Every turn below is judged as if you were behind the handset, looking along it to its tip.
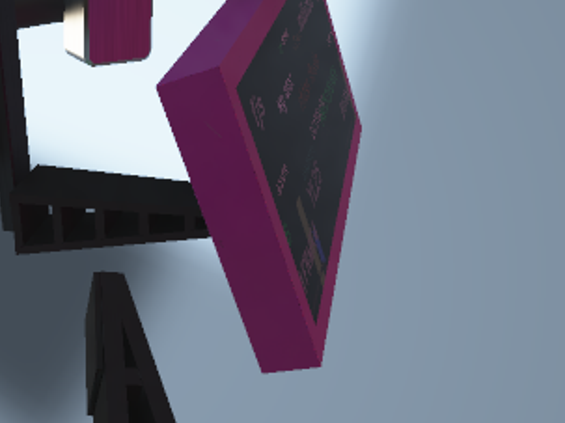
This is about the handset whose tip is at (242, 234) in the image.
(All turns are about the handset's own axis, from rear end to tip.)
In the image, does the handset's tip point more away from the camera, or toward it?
Toward
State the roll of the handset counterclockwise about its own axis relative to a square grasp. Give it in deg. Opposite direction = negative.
-20
